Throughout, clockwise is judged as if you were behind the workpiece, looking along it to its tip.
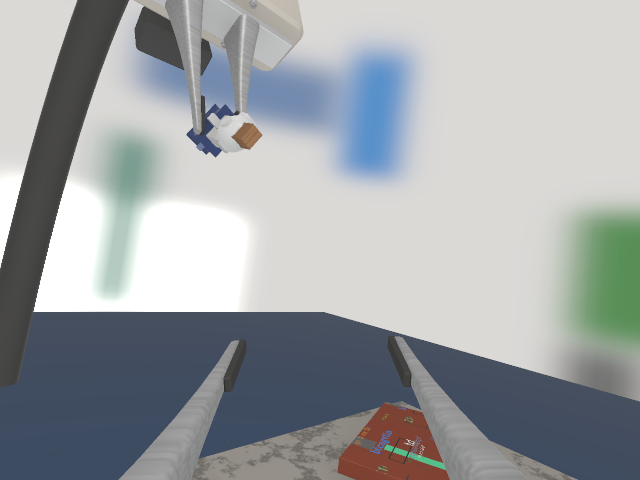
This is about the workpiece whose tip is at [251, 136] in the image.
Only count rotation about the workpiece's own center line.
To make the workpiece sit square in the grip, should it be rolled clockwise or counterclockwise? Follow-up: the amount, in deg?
Clockwise, 27°
